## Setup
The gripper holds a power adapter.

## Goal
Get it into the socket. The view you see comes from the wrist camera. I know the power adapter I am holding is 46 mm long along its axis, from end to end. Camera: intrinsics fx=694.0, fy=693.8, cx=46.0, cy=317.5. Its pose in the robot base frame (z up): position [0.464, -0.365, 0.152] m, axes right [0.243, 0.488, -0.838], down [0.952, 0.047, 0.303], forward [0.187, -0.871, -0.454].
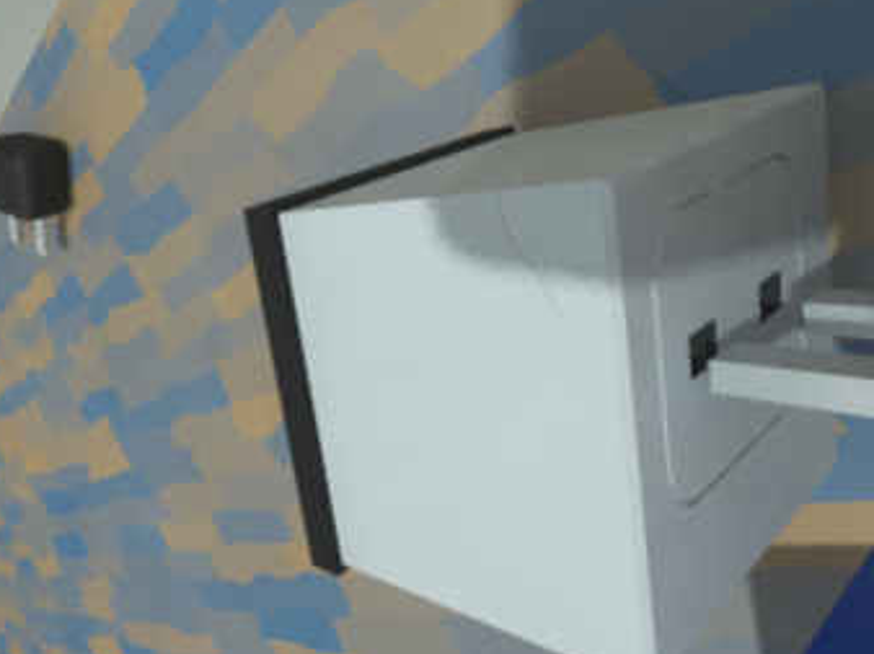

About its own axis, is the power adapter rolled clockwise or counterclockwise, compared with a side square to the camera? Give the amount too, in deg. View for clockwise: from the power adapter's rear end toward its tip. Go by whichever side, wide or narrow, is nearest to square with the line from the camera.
counterclockwise, 21.1°

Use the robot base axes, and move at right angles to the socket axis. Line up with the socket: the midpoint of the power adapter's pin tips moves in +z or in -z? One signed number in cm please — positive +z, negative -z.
-0.1

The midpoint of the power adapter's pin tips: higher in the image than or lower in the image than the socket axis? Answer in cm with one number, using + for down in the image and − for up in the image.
0.2

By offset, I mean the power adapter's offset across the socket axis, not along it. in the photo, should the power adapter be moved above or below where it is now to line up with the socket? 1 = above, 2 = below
1

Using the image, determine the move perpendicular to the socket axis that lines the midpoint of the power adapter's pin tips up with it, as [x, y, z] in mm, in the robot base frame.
[-1.5, 0.0, -1.3]

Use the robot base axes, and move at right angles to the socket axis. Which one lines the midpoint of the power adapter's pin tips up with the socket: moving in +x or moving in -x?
-x

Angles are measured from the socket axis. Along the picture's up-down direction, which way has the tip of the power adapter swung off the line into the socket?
Upward

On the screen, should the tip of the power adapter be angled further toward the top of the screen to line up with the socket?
No

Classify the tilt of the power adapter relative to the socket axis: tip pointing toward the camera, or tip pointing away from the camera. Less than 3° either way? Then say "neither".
away

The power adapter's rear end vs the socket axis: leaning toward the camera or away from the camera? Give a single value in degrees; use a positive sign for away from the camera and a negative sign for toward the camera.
-5.2

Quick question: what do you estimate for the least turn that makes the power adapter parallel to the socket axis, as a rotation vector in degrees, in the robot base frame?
[-6, 0, 1]
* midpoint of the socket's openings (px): (738, 321)
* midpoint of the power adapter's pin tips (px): (766, 337)
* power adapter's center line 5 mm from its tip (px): (824, 342)
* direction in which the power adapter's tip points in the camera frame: [-0.40, -0.10, 0.91]
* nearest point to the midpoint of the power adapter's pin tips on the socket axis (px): (769, 322)
